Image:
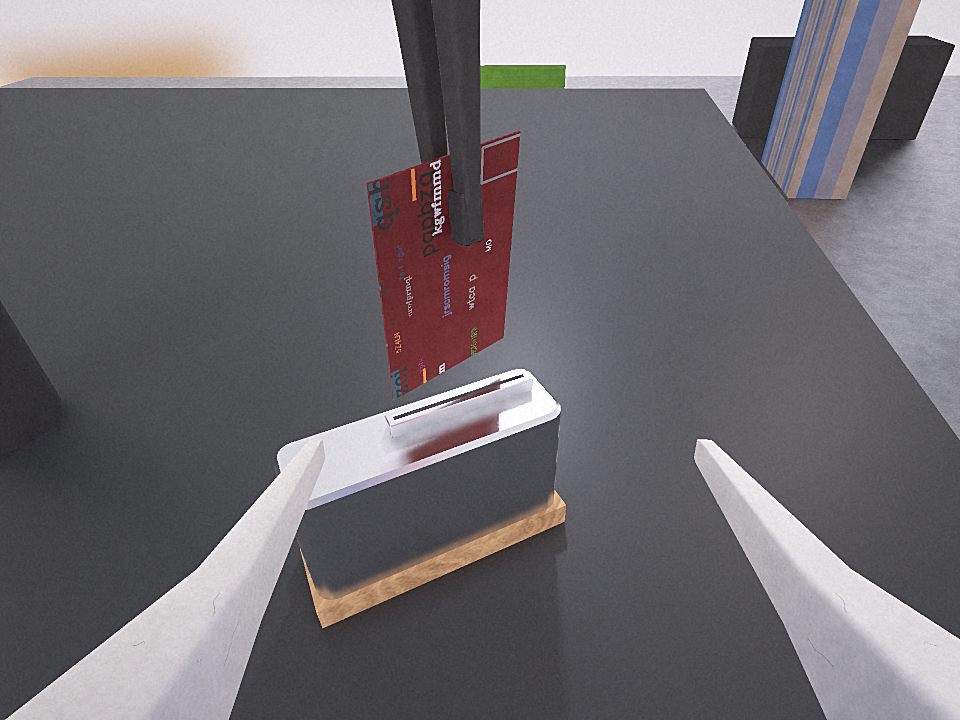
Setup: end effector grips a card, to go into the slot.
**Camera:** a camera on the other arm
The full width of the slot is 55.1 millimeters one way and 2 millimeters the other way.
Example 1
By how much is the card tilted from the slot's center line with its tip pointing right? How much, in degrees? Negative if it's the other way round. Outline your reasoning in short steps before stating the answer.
Tip at [451, 367]
50 mm back along its center line: [450, 260]
If it were straight, that would be at [442, 250]
The difference has a component of 7.4 px right
At about 3.03 px/mm, that's 7.4 / 3.03 = 2.4 mm
Its tail end leans asin(2.4 / 50) = 3° that way, so its tip points left
Answer: -3

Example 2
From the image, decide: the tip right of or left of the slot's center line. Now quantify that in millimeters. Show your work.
Tip at [451, 367], slot at [461, 396]
Gap along the axis ≈ 8.4 mm
Pushed straight in, it lands at [452, 383]
Its miss has a component of 7.8 px left
Scale that way ≈ 2.55 px/mm
Offset = 7.8 / 2.55 = 3.1 mm
Answer: 3.1 mm left

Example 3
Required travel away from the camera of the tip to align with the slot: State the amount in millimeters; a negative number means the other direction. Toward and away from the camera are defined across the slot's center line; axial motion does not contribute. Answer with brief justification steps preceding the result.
Tip at [451, 367], slot at [461, 396]
Gap along the axis ≈ 8.4 mm
Pushed straight in, it lands at [452, 383]
Its miss has a component of 13.1 px farther from the camera
Scale that way ≈ 1.65 px/mm
Offset = 13.1 / 1.65 = 7.9 mm
Answer: -7.9

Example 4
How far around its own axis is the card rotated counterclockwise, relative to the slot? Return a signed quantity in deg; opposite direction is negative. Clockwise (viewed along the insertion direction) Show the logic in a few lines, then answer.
Across its tip, its midline runs from [396, 398] to [500, 339]
Matched to the slot, that would run from [388, 386] to [509, 348]
So it's rolled about 15° counterclockwise
Answer: 15

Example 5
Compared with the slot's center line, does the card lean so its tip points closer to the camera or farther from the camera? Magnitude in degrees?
8° farther

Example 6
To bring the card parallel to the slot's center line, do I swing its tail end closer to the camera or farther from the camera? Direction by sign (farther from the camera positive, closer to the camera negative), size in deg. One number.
8

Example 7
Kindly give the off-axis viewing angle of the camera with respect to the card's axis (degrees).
44

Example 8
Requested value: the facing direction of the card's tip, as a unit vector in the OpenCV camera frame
[-0.03, 0.70, 0.71]

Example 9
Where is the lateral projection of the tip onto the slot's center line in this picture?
[460, 379]

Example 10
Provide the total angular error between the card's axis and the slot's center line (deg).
8
